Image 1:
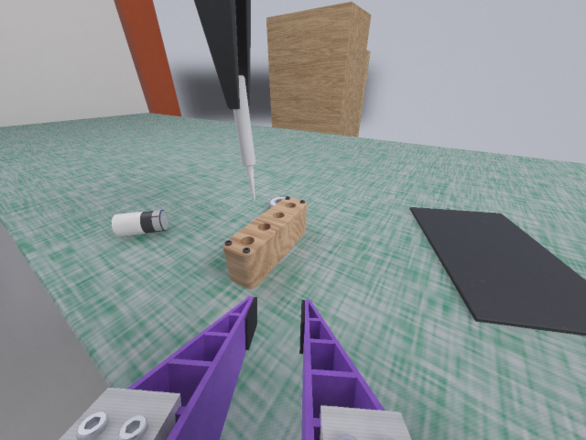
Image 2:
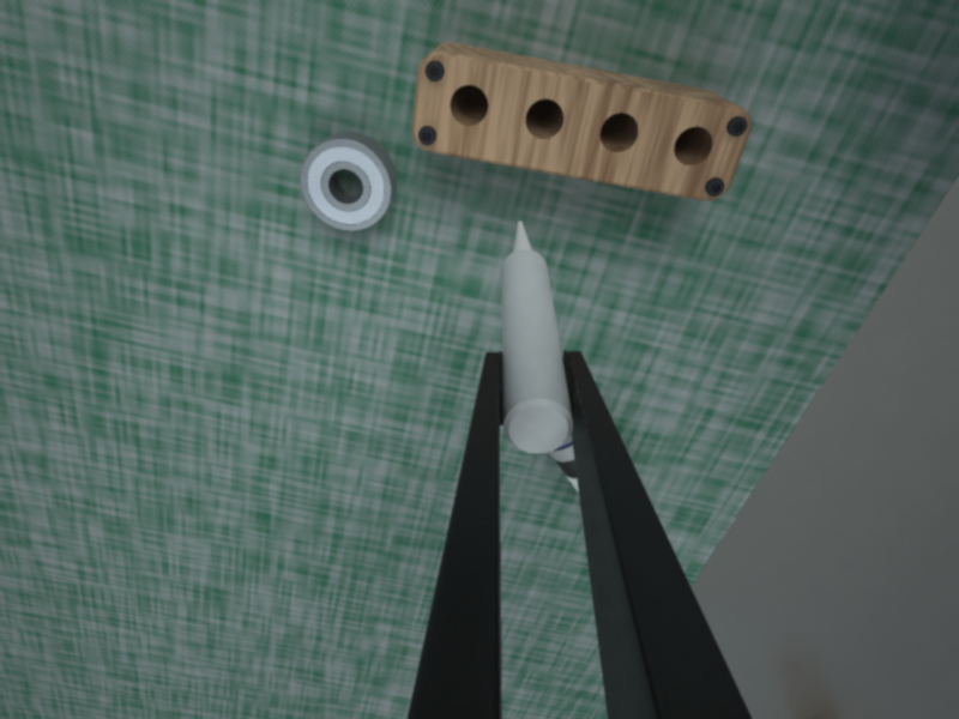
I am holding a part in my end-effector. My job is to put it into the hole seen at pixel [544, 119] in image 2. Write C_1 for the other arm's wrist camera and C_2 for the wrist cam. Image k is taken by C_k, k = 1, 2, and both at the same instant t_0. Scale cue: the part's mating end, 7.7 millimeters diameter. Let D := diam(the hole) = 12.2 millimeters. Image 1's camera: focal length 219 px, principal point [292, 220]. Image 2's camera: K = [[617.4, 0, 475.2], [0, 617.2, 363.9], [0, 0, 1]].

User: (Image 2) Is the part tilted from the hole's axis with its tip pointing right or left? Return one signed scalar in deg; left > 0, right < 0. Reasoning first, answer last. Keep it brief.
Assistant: Tip at [520, 223]
50 mm back along its center line: [525, 289]
If it were straight, that would be at [521, 284]
The difference has a component of 4.3 px right
At about 3.78 px/mm, that's 4.3 / 3.78 = 1.1 mm
Its back end leans asin(1.1 / 50) = 1° that way, so its tip points left
=> 1
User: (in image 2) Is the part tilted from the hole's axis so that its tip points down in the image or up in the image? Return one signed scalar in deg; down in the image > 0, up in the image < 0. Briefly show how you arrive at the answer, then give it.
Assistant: Tip at [520, 223]
50 mm back along its center line: [525, 289]
If it were straight, that would be at [521, 284]
The difference has a component of 4.2 px down in the image
At about 3.47 px/mm, that's 4.2 / 3.47 = 1.2 mm
Its back end leans asin(1.2 / 50) = 1° that way, so its tip points up in the image
=> -1
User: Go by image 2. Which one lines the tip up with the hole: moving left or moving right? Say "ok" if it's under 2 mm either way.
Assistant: Right
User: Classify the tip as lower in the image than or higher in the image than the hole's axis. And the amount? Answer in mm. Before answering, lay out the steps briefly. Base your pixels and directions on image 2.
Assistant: Tip at [520, 223], hole at [544, 119]
Gap along the axis ≈ 10.0 mm
Pushed straight in, it lands at [519, 213]
Its miss has a component of 94.4 px down in the image
Scale that way ≈ 3.05 px/mm
Offset = 94.4 / 3.05 = 31.0 mm
=> Lower, 31.0 mm
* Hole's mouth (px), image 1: [278, 215]
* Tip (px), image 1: [254, 198]
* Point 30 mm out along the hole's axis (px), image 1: [277, 187]
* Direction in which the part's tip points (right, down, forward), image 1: [0.04, 0.84, 0.54]
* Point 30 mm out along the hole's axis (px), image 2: [549, 139]
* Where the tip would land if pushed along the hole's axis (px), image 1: [255, 207]
